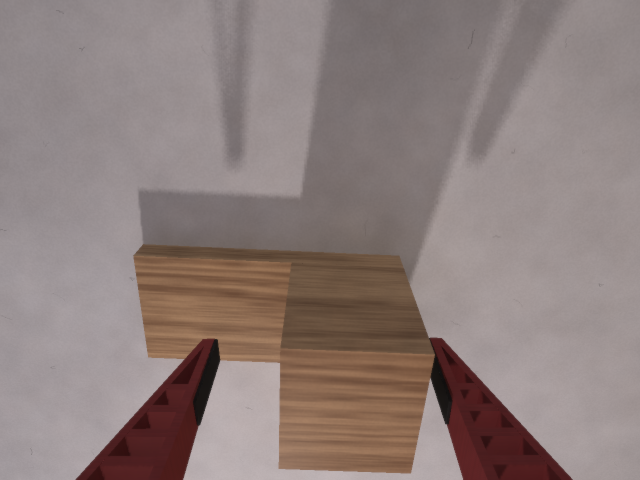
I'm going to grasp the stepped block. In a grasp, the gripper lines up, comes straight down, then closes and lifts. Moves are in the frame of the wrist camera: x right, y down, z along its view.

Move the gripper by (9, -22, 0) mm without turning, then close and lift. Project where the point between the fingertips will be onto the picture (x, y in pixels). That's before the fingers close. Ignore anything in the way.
(346, 288)

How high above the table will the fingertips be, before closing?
19 mm

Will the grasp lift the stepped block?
Yes
